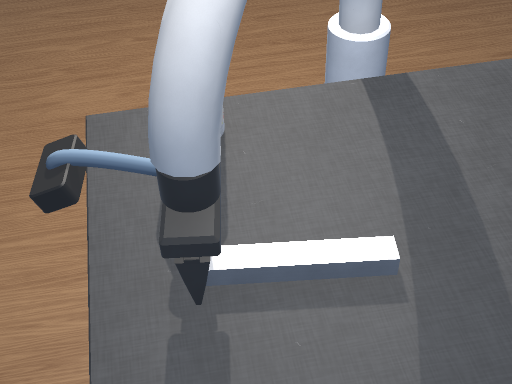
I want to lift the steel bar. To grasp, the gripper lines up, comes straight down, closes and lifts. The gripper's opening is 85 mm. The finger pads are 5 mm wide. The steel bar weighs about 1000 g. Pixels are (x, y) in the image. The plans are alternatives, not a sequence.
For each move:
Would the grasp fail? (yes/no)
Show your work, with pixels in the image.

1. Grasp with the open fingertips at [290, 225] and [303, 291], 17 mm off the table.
Way in: clear.
The fingers overlap it by 7 mm from their tips.
Width at the pads: 30 mm
Once gripped, the pads press on it head-on.
Weight: about 1000 g
Center of mass: [297, 260], 2 mm horizontally from the middle of where it's gripped
The pads can hold that.
Answer: no

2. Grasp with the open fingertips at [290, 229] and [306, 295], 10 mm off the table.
Way in: clear.
The fingers overlap it by 13 mm from their tips.
Width at the pads: 30 mm
Once gripped, the pads press on it about 5° from head-on.
Weight: about 1000 g
Center of mass: [297, 260], 1 mm horizontally from the middle of where it's gripped
The pads can hold that.
Answer: no

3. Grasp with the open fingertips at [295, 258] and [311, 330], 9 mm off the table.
Way in: a finger hits the steel bar at [295, 245].
Answer: yes

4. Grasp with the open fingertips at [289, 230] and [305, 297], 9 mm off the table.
Way in: clear.
The fingers overlap it by 14 mm from their tips.
Width at the pads: 30 mm
Once gripped, the pads press on it about 5° from head-on.
Weight: about 1000 g
Center of mass: [297, 260], 1 mm horizontally from the middle of where it's gripped
The pads can hold that.
Answer: no

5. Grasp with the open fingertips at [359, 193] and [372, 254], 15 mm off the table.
Way in: a finger hits the steel bar at [372, 252].
Answer: yes

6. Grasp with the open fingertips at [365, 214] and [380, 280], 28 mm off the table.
Way in: clear.
Between the pads: nothing. They close 5 mm short of it.
Answer: yes
